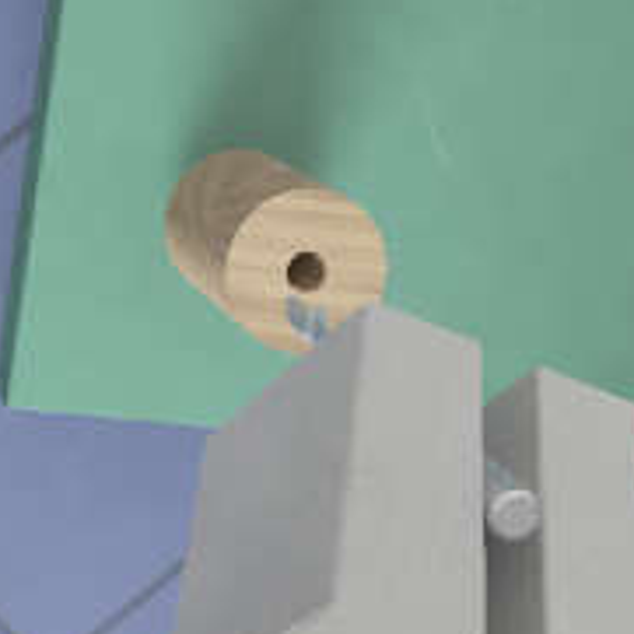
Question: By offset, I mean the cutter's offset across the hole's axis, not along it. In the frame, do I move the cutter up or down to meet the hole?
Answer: up

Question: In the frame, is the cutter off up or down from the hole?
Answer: down

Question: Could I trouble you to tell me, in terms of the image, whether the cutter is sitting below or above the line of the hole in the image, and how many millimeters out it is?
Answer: Below, 1.0 mm

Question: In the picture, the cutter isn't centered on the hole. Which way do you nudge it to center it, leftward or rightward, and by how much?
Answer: Rightward, 3.3 mm

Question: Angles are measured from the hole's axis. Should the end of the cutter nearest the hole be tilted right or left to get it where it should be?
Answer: left

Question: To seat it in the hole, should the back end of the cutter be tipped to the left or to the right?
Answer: right

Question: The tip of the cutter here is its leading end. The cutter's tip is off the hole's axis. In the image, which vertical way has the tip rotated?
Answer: Up

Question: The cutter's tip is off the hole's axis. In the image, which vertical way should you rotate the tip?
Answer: Down
